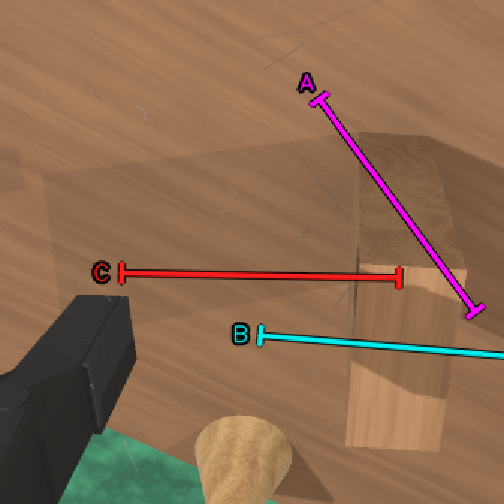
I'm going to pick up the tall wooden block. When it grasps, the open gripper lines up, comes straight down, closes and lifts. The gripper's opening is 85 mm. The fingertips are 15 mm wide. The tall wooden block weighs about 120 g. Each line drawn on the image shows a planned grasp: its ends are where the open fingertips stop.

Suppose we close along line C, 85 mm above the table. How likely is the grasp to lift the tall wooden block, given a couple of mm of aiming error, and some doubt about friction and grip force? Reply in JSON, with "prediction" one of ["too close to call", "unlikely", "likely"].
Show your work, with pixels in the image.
Open fingertips: (121, 272) and (399, 277)
Way in: a finger hits the tall wooden block at (406, 298).
Answer: {"prediction": "unlikely"}
